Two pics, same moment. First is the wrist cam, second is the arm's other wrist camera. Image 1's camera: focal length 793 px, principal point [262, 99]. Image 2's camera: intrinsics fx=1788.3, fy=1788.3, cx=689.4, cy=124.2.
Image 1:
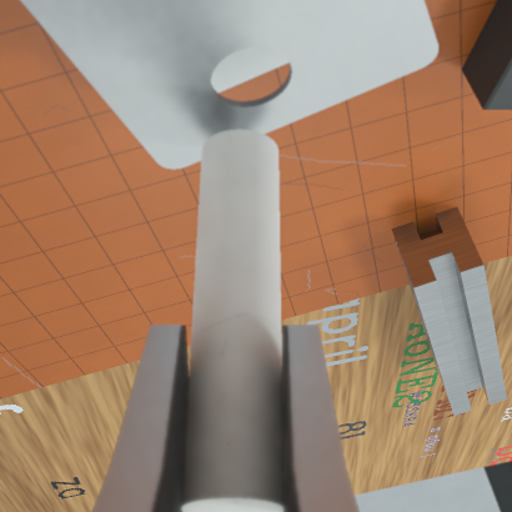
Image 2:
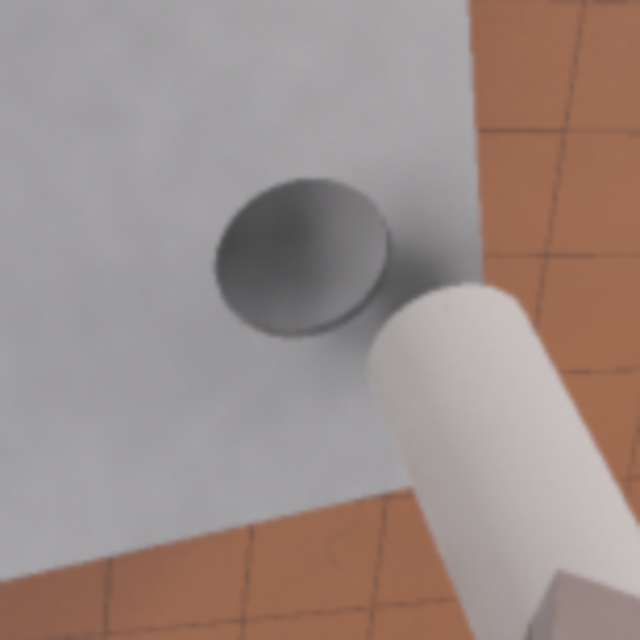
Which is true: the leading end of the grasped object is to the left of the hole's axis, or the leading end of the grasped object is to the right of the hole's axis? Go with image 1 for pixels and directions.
left

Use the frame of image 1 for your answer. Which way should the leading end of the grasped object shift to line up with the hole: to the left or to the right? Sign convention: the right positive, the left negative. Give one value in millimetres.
6.0

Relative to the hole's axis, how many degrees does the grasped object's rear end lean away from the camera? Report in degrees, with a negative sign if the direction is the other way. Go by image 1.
5

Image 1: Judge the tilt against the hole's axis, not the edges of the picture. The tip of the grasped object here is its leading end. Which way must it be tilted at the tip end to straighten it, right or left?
left

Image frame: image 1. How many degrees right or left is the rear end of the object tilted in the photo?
12° left.

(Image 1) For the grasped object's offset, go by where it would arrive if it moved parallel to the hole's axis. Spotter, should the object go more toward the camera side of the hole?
Yes

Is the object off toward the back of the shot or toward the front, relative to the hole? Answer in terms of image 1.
Toward the back
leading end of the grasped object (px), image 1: [240, 151]
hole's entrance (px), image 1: [251, 78]
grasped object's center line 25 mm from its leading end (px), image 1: [237, 260]
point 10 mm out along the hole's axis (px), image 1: [261, 112]
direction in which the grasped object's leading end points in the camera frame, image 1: [0.00, -0.79, 0.62]
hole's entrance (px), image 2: [304, 259]
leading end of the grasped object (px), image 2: [449, 351]
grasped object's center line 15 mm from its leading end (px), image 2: [499, 458]
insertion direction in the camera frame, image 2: [-0.38, -0.36, 0.85]
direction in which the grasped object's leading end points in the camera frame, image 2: [-0.40, -0.55, 0.73]
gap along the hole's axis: 7.1 mm
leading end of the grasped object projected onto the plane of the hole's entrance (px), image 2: [429, 317]
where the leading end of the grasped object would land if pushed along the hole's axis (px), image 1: [234, 127]

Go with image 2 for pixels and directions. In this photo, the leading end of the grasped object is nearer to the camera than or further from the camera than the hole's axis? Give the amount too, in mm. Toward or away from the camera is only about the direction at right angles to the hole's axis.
12.3 mm further

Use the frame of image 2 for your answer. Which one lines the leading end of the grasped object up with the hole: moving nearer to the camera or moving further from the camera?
nearer
